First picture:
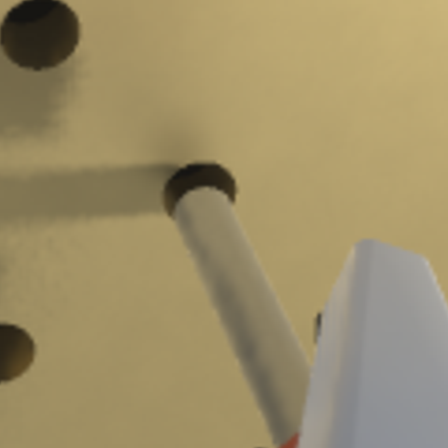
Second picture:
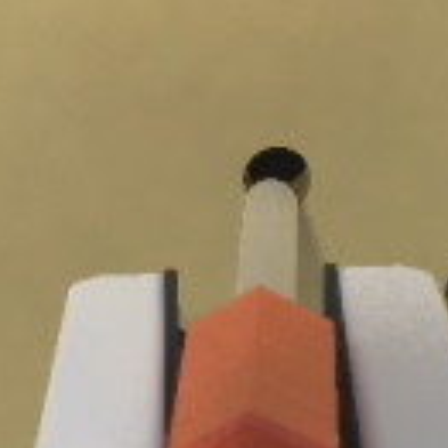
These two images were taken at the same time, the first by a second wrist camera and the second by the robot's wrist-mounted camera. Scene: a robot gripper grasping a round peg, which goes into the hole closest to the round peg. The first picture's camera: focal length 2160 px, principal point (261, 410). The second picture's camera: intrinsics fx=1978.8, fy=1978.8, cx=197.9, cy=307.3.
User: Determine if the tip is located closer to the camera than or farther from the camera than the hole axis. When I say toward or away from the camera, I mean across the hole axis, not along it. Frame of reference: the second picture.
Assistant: Farther
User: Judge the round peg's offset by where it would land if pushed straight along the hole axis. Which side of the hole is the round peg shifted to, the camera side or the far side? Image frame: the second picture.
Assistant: The far side, 1 mm.
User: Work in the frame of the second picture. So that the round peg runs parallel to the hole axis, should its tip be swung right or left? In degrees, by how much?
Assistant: Left, 2°
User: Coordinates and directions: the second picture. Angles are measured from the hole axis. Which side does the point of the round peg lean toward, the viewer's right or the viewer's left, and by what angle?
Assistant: The viewer's right, 2°
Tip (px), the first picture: (202, 213)
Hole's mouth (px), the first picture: (199, 194)
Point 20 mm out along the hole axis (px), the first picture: (264, 350)
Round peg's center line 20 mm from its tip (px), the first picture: (274, 365)
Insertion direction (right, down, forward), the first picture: [-0.24, -0.60, 0.77]
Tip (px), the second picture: (271, 205)
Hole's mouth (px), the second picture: (277, 179)
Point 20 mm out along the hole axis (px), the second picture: (284, 261)
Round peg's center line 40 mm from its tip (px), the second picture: (259, 405)
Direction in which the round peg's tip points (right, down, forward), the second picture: [0.05, -0.36, 0.93]
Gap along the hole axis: 4 mm
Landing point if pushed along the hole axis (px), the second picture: (269, 190)
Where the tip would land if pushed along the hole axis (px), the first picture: (190, 185)
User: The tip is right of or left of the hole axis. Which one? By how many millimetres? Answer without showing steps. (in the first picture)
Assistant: 0 mm
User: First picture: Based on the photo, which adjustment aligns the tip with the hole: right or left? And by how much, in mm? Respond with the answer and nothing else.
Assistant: 0 mm
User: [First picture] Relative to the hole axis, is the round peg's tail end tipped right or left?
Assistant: Right
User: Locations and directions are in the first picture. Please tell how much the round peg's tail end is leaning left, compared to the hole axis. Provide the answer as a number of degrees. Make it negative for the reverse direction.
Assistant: -2
